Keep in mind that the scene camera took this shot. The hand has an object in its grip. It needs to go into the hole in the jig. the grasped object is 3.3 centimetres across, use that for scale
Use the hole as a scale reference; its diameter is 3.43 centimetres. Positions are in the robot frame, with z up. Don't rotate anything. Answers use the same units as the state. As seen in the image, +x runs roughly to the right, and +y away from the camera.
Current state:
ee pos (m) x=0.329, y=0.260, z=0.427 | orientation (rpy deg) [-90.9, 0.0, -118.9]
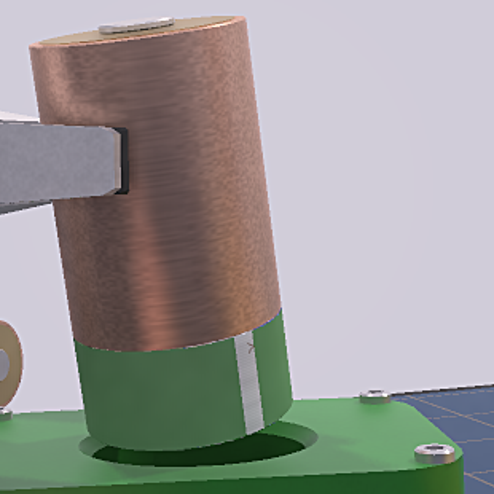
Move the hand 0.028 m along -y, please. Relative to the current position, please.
x=0.000, y=-0.028, z=0.000
